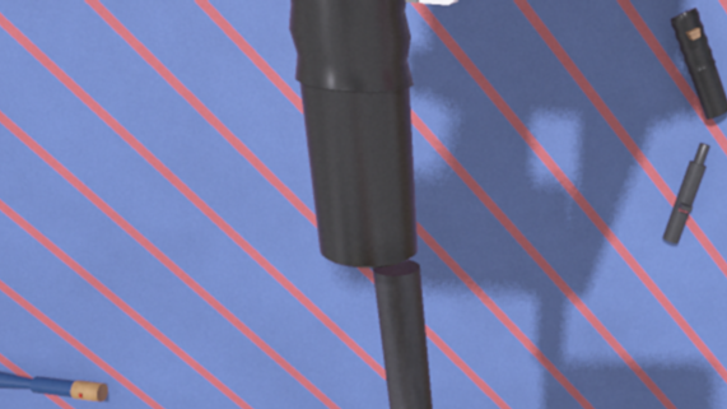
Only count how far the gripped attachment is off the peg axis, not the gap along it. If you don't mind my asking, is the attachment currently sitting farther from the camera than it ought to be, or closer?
closer
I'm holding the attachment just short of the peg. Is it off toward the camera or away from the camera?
It's off toward the camera.
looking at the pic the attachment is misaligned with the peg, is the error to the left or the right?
to the left
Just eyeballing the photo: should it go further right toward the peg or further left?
It should go further right.
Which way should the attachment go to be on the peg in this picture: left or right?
right
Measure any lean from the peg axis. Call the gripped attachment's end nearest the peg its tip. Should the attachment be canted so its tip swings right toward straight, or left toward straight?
Right
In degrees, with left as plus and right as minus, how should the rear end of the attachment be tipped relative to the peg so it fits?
+2°
